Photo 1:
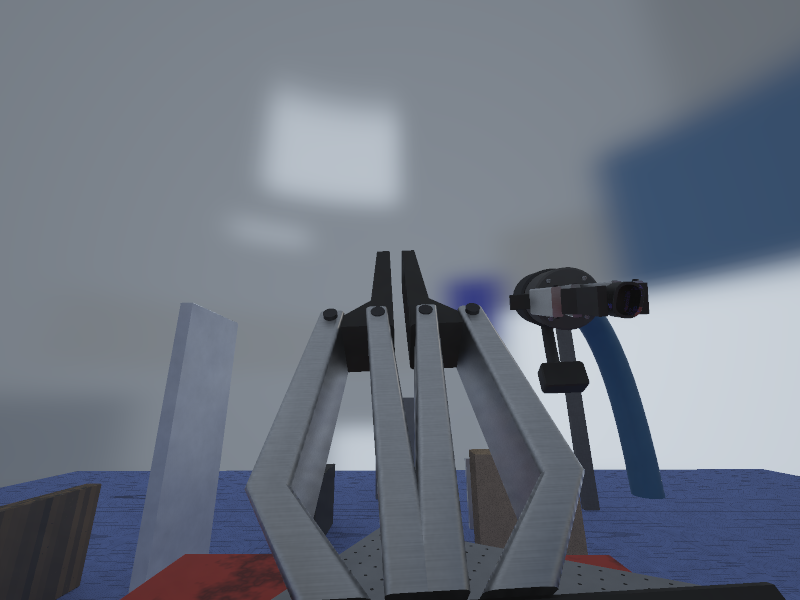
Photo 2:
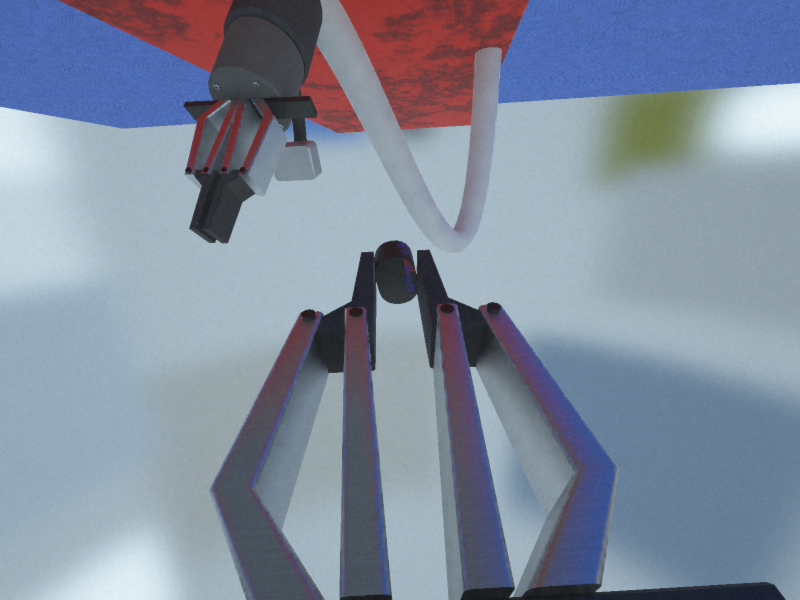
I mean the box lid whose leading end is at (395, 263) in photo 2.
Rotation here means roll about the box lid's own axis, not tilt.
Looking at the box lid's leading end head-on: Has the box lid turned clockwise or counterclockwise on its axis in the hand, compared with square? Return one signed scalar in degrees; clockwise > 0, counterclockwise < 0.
12.0
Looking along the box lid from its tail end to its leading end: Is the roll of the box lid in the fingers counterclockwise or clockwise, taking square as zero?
counterclockwise
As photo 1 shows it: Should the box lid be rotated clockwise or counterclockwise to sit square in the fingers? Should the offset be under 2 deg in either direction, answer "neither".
counterclockwise
